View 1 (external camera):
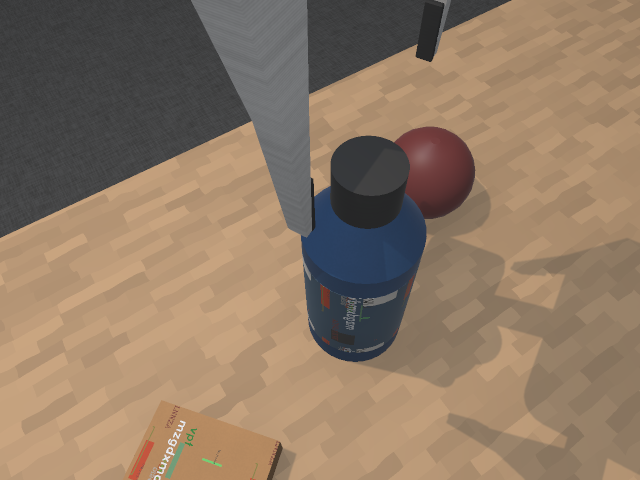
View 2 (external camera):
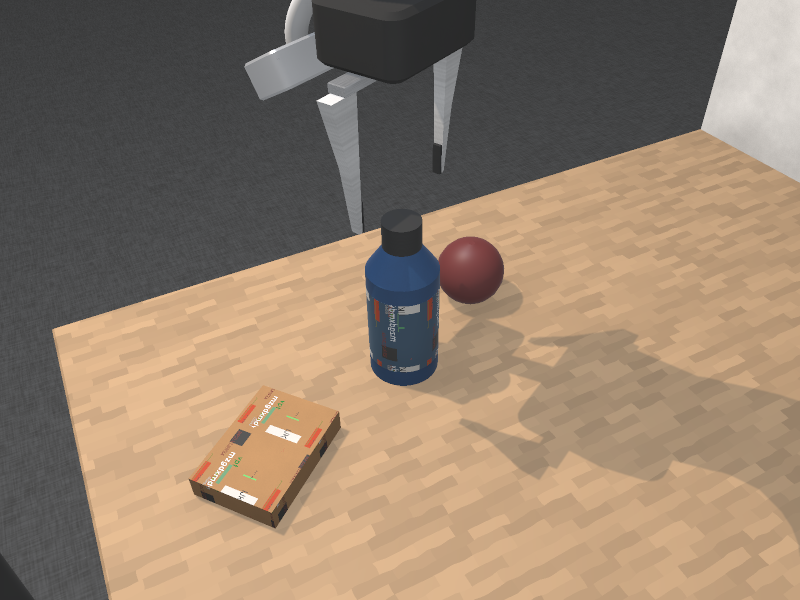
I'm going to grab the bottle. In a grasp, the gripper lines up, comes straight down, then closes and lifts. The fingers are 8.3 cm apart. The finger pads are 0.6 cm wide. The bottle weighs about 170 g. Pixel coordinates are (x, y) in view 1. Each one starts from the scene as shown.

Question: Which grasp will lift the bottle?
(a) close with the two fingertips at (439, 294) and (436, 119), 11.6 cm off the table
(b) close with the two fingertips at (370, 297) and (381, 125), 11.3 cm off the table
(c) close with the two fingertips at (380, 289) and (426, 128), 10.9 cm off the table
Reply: (b)

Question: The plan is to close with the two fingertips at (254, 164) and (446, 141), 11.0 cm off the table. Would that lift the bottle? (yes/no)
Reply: no

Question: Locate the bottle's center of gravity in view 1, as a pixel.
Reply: (358, 270)

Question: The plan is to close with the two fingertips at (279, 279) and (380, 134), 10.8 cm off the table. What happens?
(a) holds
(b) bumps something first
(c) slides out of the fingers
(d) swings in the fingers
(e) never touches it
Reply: c

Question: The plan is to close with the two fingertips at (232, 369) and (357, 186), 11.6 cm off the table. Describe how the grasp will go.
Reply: A finger hits the bottle on the way in.

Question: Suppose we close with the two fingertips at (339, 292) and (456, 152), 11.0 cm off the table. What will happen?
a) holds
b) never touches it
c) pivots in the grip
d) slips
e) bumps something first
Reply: d

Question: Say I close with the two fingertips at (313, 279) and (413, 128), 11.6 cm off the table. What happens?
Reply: It's held firmly, and lifts cleanly.

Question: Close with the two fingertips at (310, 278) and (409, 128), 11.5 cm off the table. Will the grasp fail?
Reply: No
